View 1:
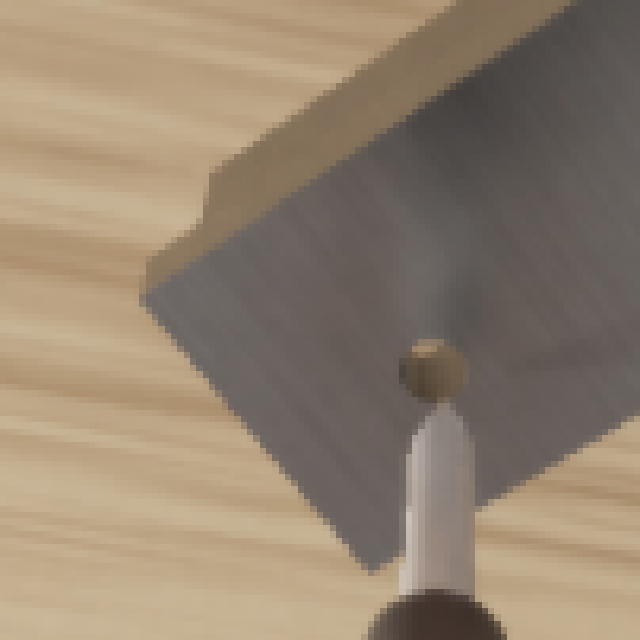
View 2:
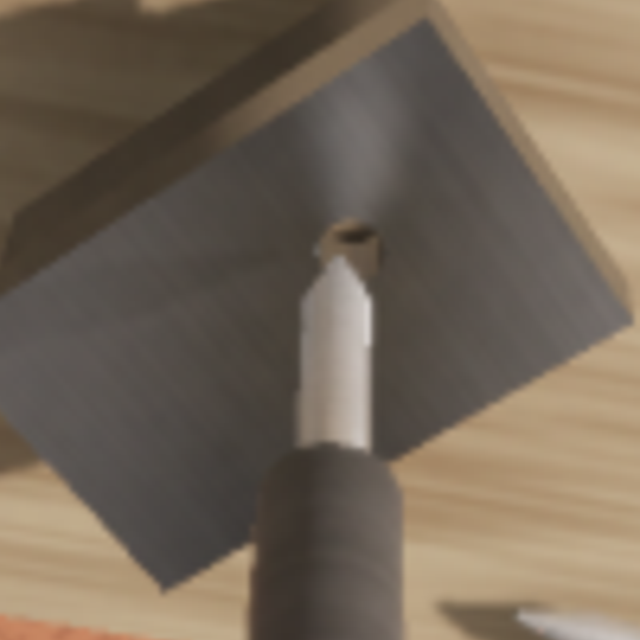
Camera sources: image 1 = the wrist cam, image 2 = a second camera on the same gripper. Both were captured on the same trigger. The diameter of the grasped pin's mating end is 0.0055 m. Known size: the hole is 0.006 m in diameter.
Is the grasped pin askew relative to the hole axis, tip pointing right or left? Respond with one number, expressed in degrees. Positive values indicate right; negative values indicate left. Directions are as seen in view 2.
0
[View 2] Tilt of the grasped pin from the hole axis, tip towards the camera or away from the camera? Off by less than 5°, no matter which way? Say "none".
none
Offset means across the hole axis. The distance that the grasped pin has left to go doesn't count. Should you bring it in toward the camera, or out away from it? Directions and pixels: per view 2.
Out away from it
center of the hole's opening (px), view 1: (433, 371)
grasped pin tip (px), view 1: (444, 403)
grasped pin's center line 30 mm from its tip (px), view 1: (438, 594)
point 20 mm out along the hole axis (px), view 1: (428, 492)
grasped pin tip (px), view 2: (338, 258)
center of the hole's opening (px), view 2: (351, 252)
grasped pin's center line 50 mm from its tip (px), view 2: (326, 605)
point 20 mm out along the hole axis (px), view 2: (348, 367)
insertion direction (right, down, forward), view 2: [0.00, -0.64, 0.77]
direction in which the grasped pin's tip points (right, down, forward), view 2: [0.00, -0.65, 0.76]
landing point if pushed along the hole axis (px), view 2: (339, 240)
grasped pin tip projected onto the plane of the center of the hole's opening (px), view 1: (445, 383)
